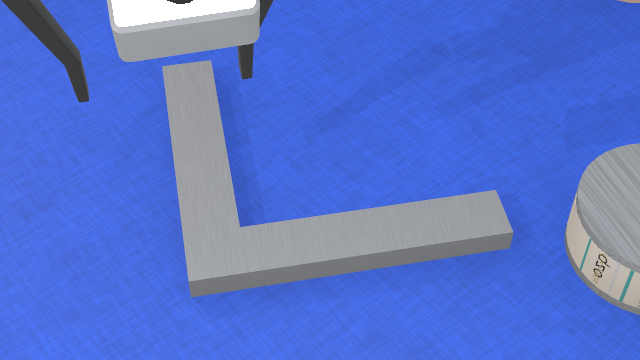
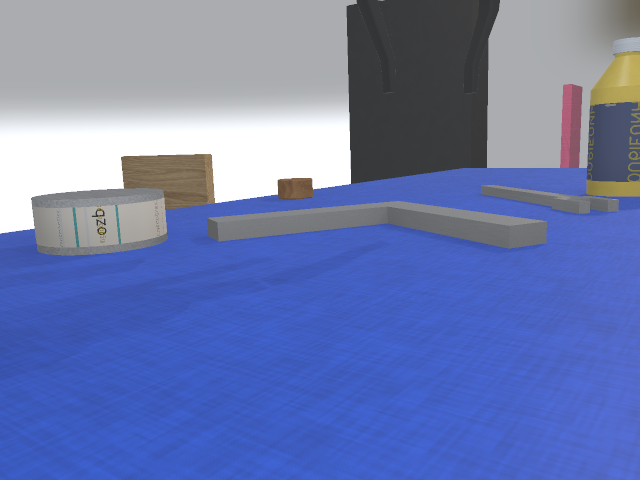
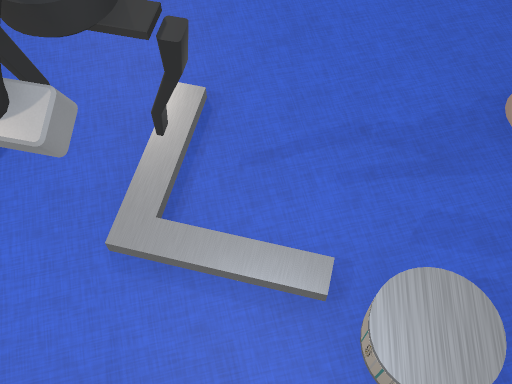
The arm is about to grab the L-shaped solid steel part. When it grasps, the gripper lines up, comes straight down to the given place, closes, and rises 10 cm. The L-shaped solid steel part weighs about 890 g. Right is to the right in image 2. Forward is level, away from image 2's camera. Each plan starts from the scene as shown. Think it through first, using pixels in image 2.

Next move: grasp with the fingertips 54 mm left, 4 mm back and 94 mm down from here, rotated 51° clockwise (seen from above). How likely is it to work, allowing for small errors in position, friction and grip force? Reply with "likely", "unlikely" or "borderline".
Open fingertips: (320, 221) and (405, 223)
Their height above the table: 3 mm
Way in: a finger hits the L-shaped solid steel part at (413, 210).
Answer: unlikely

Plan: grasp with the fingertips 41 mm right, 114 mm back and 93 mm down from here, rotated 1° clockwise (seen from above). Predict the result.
Open fingertips: (497, 247) and (587, 234)
Their height above the table: 5 mm
Way in: clear.
Between the pads: nothing. They close 6 mm to the side of it.
Answer: The fingers miss it, and close on air.
